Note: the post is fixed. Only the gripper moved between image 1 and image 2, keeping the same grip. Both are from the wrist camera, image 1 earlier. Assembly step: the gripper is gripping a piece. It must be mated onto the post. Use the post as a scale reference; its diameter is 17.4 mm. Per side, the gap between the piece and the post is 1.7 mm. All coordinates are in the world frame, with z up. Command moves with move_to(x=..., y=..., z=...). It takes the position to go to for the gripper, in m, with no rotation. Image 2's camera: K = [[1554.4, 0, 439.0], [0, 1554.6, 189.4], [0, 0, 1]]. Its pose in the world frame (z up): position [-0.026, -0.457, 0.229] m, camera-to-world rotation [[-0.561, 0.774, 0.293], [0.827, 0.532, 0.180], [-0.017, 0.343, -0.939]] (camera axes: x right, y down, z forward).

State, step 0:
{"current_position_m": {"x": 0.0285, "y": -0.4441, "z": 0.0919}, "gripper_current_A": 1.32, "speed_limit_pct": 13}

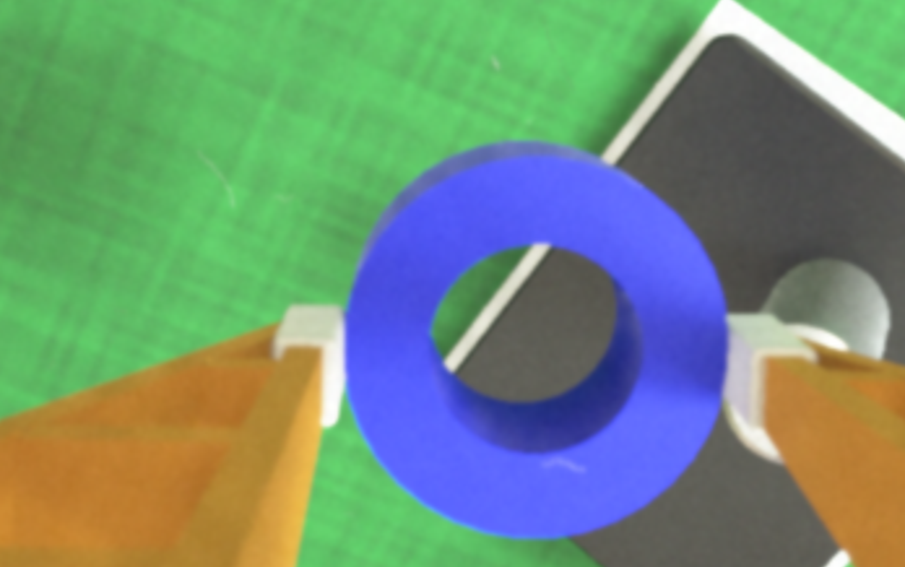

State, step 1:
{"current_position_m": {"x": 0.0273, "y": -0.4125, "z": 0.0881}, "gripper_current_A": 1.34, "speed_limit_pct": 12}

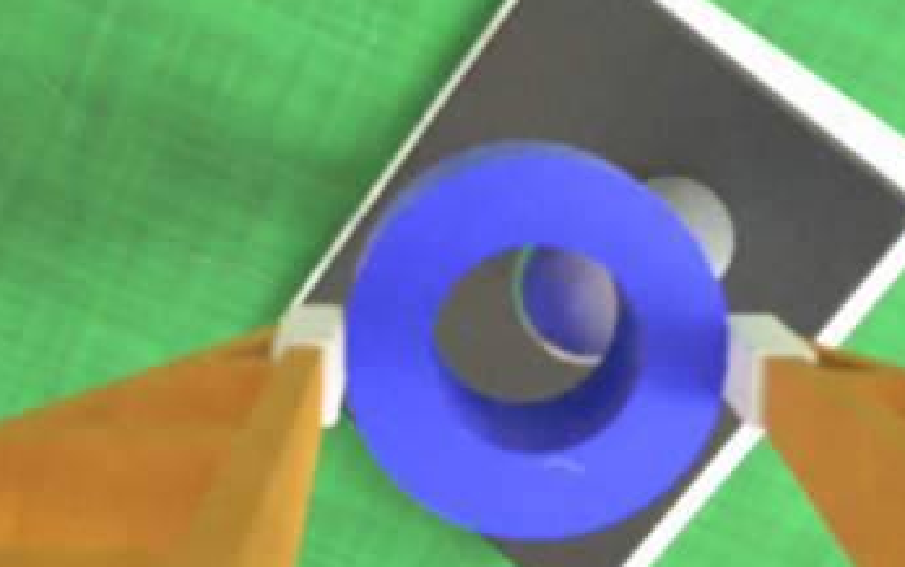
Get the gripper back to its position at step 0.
move_to(x=0.0285, y=-0.4441, z=0.0919)
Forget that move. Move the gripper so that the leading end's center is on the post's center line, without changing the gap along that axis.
move_to(x=0.0236, y=-0.4096, z=0.0894)
